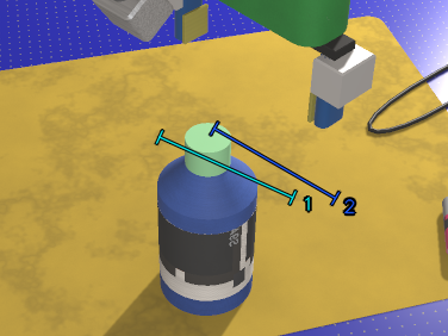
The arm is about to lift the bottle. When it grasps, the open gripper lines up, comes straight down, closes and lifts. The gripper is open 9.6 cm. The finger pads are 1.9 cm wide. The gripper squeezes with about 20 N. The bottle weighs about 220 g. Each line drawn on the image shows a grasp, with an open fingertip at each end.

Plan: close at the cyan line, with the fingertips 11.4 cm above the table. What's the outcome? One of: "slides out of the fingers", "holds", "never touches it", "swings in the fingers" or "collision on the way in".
holds
